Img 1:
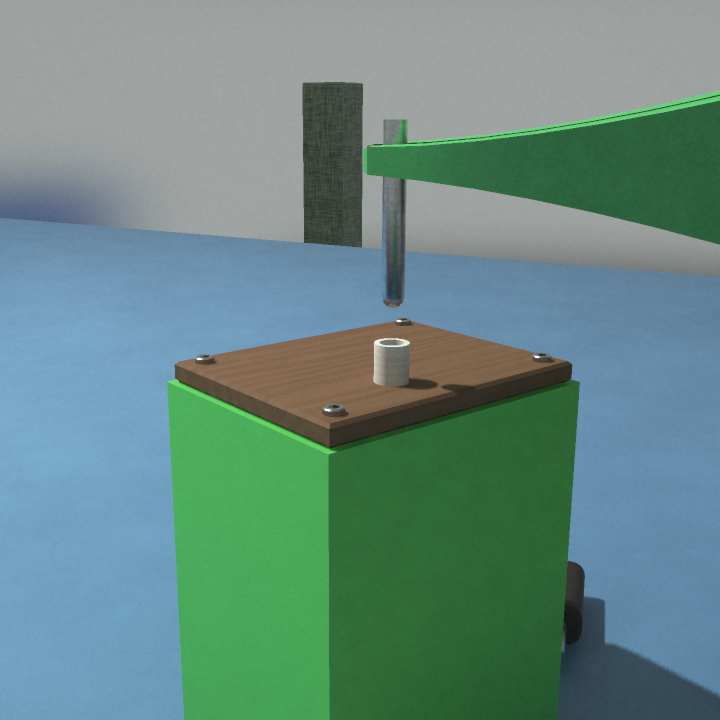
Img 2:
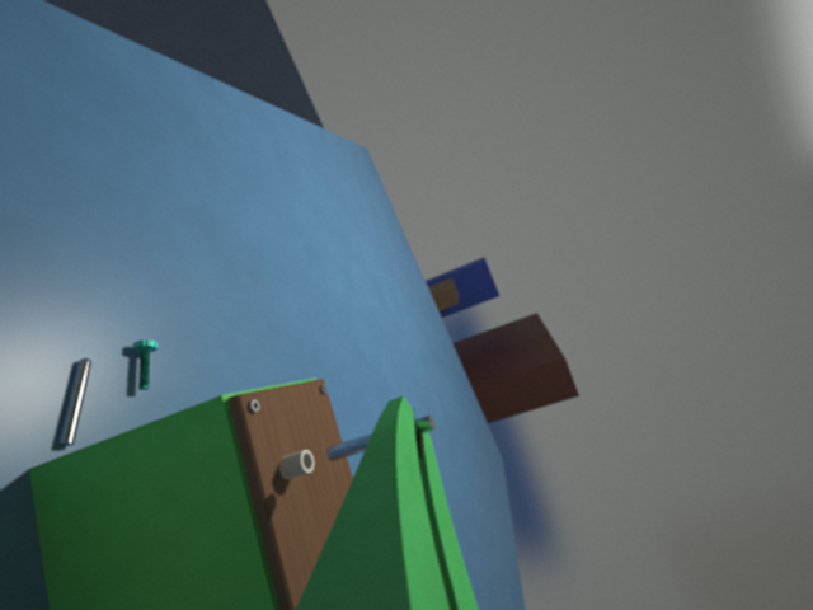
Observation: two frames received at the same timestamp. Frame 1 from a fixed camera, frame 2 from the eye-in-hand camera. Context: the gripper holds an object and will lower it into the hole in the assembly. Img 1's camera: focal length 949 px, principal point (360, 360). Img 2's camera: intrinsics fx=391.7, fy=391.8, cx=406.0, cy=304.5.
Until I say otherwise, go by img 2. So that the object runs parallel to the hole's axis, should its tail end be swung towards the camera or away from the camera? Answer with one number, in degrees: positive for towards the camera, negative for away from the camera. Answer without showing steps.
0

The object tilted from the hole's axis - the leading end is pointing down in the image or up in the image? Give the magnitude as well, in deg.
0°
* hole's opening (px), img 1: (391, 342)
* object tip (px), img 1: (392, 307)
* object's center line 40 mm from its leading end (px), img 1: (395, 128)
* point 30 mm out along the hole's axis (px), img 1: (393, 212)
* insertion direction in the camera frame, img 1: [0.00, 0.96, 0.26]
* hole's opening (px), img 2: (307, 461)
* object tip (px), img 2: (327, 455)
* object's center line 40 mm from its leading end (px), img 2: (427, 423)
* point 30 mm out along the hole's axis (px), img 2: (379, 438)
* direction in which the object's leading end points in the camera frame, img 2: [-0.90, 0.36, 0.23]
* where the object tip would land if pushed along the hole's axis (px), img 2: (307, 461)
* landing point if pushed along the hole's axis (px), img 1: (392, 342)
